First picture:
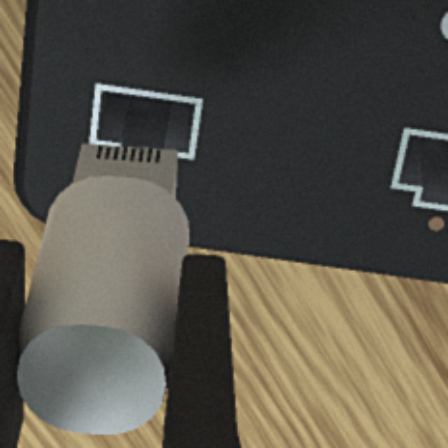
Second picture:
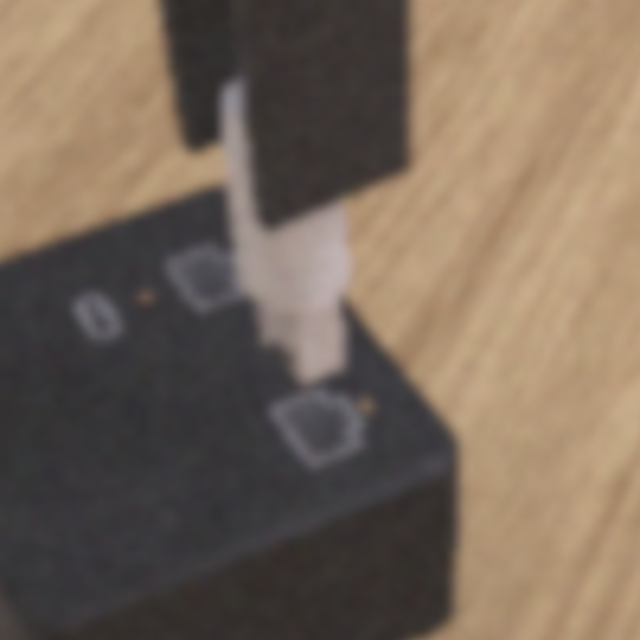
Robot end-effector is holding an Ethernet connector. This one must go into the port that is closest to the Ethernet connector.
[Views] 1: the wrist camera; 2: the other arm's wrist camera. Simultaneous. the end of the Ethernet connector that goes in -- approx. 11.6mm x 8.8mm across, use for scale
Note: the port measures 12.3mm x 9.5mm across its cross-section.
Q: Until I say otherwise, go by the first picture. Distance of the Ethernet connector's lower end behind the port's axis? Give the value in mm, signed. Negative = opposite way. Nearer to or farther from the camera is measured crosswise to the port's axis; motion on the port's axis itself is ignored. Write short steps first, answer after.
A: The first picture: tip at [129, 170], port at [145, 121]
The second picture: tip at [302, 353], port at [315, 427]
Let g be the gap along the axis, d the offset away from the first picture's camera, and s the offset to the right in the first picture
s ≈ -0.8 mm
In the first picture it looks 6.1 mm out along the axis: 0.46 g + 0.89 d = 6.1
In the second picture it looks 10.8 mm out along the axis: 0.71 g + 0.26 d + 0.66 s = 10.8
Solving: g = 16.6 mm, d = -1.7 mm
So: -1.7
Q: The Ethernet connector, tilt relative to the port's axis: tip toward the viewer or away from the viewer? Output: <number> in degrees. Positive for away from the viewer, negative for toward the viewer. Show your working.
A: If it were straight, the Ethernet connector would be seen about 29° from end-on
It's seen about 27° from end-on
Its tail end leans 29 - 27 = 2° toward the viewer, so its tip points away from the viewer
So: +2
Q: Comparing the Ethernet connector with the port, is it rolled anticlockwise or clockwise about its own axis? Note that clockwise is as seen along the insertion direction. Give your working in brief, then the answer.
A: Across its tip, its midline runs from [81, 167] to [177, 173]
Matched to the port, that would run from [81, 163] to [176, 177]
So it's rolled about 4° anticlockwise
So: Anticlockwise
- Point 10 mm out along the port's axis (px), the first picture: [138, 158]
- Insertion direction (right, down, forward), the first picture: [0.07, -0.57, 0.82]
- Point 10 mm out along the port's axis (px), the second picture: [312, 379]
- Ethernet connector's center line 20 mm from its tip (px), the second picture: [291, 249]
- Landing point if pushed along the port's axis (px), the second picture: [307, 434]
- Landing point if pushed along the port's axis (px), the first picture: [141, 108]
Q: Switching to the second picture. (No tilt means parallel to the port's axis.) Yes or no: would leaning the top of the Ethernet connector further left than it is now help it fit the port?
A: no
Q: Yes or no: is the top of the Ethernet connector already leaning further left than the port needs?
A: yes
